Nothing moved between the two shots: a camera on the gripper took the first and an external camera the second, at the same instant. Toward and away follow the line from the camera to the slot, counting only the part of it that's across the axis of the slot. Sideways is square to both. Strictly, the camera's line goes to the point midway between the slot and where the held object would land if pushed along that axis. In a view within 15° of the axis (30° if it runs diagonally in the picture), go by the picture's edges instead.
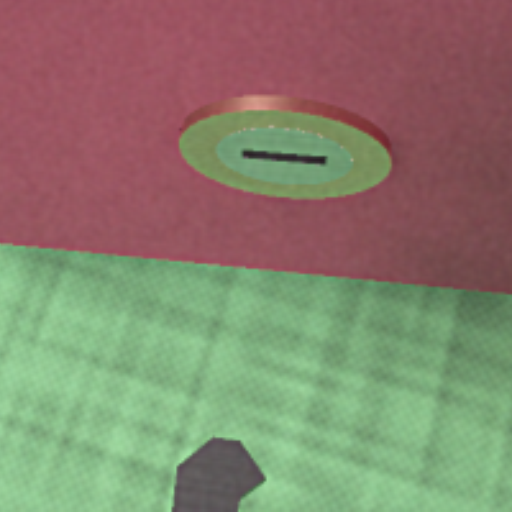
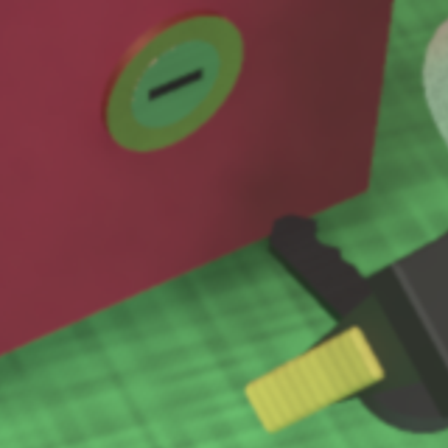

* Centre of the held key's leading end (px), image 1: (226, 440)
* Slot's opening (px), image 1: (284, 157)
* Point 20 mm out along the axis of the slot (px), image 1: (267, 344)
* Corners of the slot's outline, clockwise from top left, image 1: (241, 148), (327, 156), (326, 165), (242, 157)
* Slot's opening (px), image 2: (175, 84)
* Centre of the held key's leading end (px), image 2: (281, 221)
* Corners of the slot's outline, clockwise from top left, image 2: (148, 89), (203, 66), (202, 78), (147, 101)
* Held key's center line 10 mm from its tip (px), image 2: (325, 267)
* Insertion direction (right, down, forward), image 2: [-0.58, -0.62, 0.53]
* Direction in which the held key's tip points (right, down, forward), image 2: [-0.58, -0.62, 0.53]
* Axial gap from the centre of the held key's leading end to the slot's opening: 29.3 mm
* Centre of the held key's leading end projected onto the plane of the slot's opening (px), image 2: (156, 93)
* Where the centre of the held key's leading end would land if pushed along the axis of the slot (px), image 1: (255, 155)

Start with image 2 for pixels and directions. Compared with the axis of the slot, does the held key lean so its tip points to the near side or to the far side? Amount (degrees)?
0°
